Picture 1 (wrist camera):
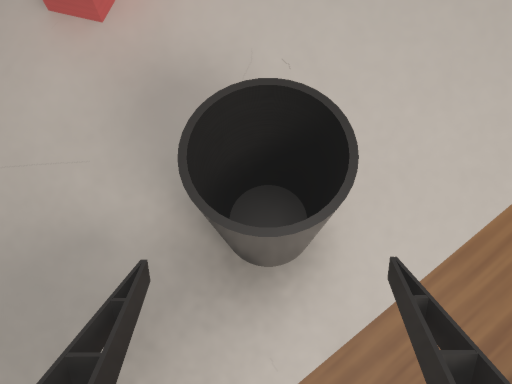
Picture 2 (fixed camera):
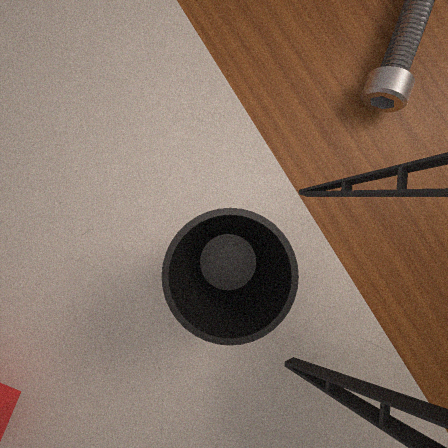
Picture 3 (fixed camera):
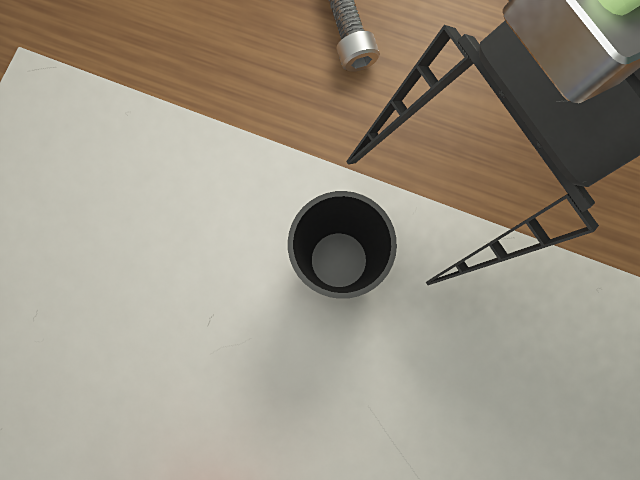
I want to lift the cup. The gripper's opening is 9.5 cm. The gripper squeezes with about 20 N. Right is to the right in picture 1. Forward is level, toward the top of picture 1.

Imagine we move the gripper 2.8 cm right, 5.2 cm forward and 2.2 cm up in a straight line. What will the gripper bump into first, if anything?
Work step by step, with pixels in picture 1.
Path of the gripper's tip: (268, 269) to (336, 127)
Height above the table: 5.3 cm to 7.4 cm
After 3.6 cm, a finger hits the cup at (185, 180).
Answer: The cup
